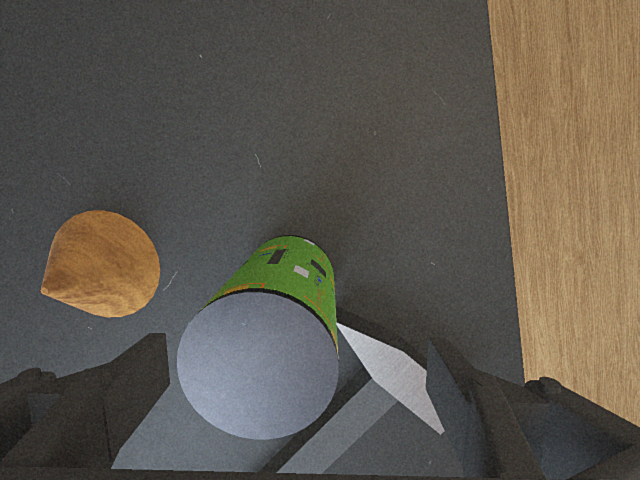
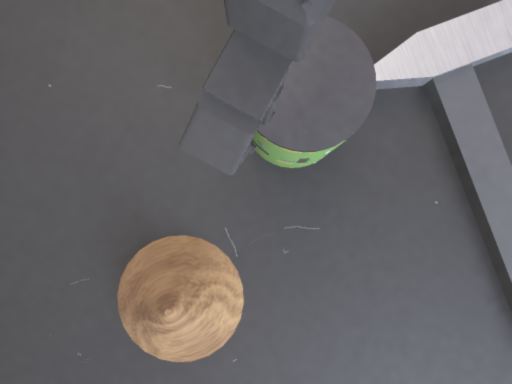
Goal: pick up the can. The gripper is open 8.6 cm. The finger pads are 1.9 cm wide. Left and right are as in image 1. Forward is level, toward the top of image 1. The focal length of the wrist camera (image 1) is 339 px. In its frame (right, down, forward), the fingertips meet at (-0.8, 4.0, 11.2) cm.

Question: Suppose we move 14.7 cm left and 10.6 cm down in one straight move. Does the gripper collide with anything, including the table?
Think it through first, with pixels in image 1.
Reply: Path of the gripper's tip: (296, 361) to (84, 269)
Height above the table: 14.4 cm to 3.8 cm
After 3.9 cm, a finger hits the can at (330, 352).
Answer: Yes.

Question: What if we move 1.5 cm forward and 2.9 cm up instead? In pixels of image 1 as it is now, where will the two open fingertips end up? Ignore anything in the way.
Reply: (107, 366) and (465, 372)

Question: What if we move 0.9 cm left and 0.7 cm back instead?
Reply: (143, 379) and (398, 383)

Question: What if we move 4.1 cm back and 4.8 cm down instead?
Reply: (219, 383) and (394, 386)

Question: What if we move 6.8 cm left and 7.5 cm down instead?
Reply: (109, 284) and (263, 286)

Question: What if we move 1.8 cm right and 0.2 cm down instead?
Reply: (221, 357) and (478, 361)

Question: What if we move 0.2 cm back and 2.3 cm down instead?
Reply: (194, 332) and (410, 335)

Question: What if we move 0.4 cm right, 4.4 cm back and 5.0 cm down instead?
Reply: (230, 384) and (401, 388)
